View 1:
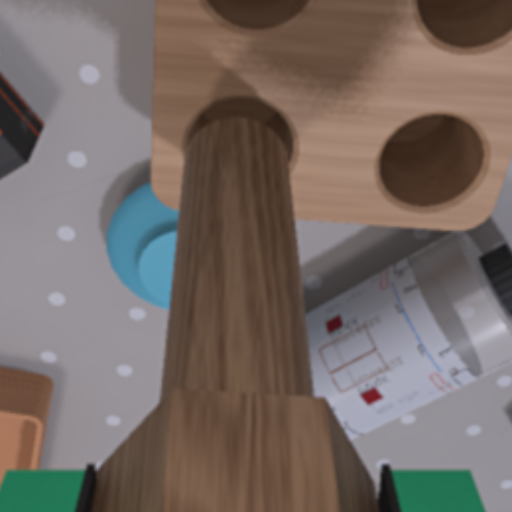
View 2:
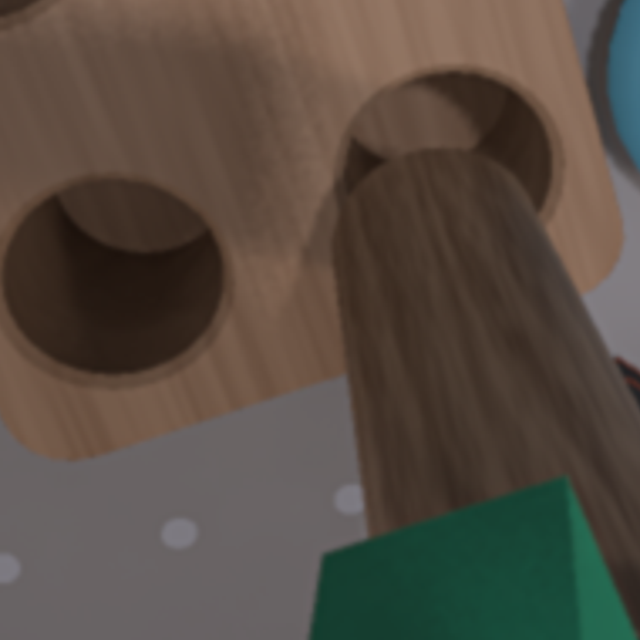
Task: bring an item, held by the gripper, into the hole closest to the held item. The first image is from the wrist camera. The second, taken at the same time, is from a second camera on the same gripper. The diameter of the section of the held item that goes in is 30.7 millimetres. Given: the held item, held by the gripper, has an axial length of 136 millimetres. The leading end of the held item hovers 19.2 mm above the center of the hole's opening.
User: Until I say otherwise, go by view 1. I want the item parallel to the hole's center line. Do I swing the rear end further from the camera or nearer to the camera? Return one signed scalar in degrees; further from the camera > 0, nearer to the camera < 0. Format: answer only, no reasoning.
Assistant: -1.5

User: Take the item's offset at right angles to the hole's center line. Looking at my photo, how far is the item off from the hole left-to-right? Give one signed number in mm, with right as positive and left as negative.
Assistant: -1.4 mm

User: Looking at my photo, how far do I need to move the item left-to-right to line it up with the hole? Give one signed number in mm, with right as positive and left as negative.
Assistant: +1.4 mm

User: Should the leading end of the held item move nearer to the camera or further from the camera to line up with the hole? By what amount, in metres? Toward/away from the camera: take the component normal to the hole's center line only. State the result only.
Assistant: Further, 0.0053 m

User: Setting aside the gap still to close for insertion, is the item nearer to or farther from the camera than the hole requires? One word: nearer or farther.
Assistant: nearer
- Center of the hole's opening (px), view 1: (240, 149)
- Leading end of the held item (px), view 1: (236, 164)
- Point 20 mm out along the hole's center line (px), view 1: (241, 181)
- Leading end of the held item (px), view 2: (436, 245)
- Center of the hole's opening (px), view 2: (451, 175)
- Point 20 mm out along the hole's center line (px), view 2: (466, 225)
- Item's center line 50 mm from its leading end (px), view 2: (494, 430)
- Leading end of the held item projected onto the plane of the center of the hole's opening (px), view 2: (423, 195)
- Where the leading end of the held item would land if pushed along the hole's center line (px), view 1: (235, 134)
